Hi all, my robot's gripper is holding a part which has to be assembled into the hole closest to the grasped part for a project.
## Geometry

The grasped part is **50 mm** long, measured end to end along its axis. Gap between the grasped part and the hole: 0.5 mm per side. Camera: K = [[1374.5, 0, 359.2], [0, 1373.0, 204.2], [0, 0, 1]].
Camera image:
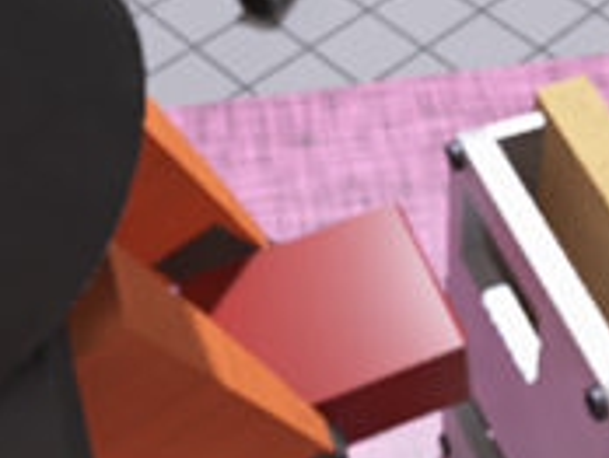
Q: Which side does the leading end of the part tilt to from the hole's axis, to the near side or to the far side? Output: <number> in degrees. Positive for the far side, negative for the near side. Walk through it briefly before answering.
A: If it were straight, the part would be seen about 76° from end-on
It's seen about 82° from end-on
Its back end leans 82 - 76 = 6° to the far side, so its leading end points to the near side
So: -6

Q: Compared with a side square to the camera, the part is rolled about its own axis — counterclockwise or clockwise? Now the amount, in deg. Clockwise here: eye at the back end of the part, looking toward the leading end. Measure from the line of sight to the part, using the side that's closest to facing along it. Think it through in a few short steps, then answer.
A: Across its leading end, its midline runs from [404, 234] to [470, 366]
Square to the camera, that would run from [405, 219] to [467, 377]
So it's rolled about 30° counterclockwise
So: counterclockwise, 30 degrees

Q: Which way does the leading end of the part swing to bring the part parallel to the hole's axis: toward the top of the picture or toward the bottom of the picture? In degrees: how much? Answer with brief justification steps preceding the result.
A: Leading end at [436, 298]
30 mm back along its center line: [303, 349]
If it were straight, that would be at [301, 340]
The difference has a component of 9.6 px toward the bottom of the picture
At about 4.84 px/mm, that's 9.6 / 4.84 = 2.0 mm
Its back end leans asin(2.0 / 30) = 4° that way, so its leading end points toward the top of the picture
So: down, 4 degrees

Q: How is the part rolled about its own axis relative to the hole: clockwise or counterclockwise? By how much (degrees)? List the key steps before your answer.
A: Across its leading end, its midline runs from [404, 234] to [470, 366]
Matched to the hole, that would run from [405, 237] to [469, 363]
So it's rolled about 4° clockwise
So: clockwise, 4 degrees

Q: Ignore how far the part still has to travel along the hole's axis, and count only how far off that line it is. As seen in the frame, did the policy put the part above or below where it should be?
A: Above

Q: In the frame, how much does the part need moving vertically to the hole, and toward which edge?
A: 1.1 mm, toward the bottom edge
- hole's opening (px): [496, 284]
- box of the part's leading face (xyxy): [400, 206, 472, 390]
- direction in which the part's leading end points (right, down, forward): [0.93, -0.35, 0.12]
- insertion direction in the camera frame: [0.94, -0.28, 0.21]
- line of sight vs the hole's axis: 74 degrees
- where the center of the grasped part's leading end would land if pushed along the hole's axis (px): [497, 278]
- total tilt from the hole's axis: 7 degrees
